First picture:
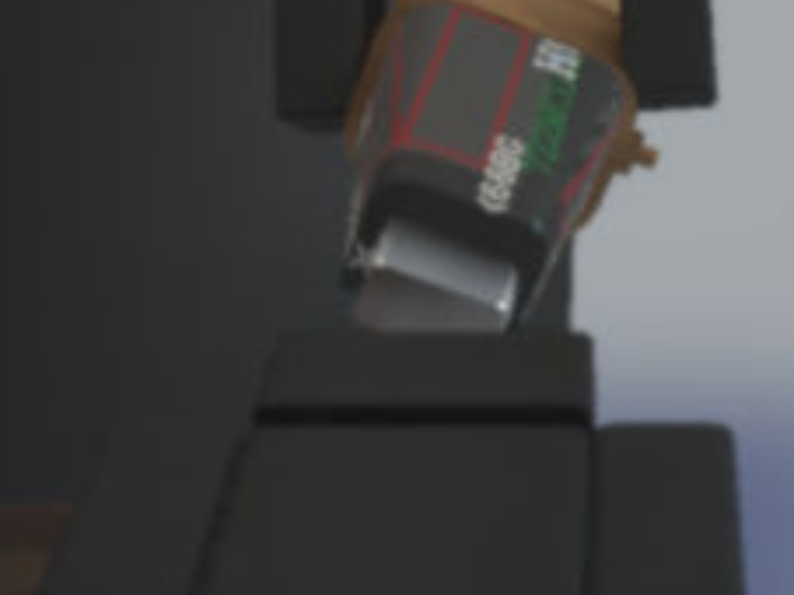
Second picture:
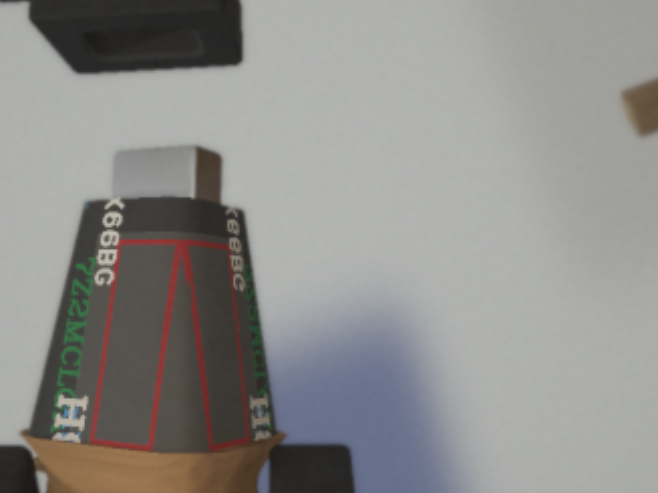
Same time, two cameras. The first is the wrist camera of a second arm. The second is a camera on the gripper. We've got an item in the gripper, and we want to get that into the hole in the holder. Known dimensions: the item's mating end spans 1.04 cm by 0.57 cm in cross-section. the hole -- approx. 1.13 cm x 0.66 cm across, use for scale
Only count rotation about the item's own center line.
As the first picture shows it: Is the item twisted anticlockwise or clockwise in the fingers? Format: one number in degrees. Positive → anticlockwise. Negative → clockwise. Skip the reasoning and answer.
-27
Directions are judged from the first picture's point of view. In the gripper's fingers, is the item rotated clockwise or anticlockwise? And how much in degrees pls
clockwise, 27°
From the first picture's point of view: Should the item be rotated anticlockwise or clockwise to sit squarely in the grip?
anticlockwise
